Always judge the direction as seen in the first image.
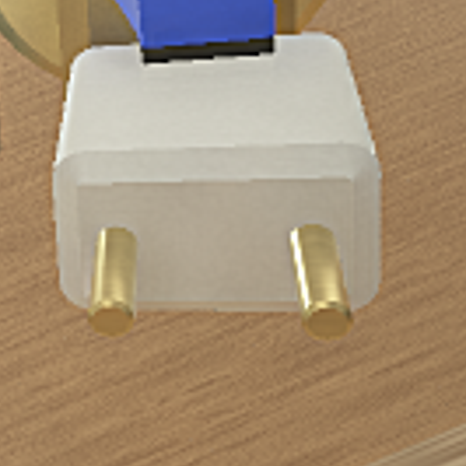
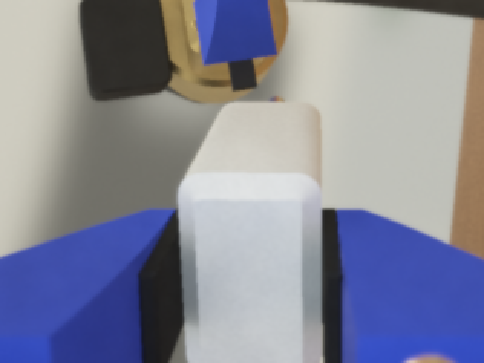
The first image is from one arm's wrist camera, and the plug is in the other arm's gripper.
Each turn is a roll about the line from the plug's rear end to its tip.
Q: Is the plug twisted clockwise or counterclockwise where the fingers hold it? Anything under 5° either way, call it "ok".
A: ok
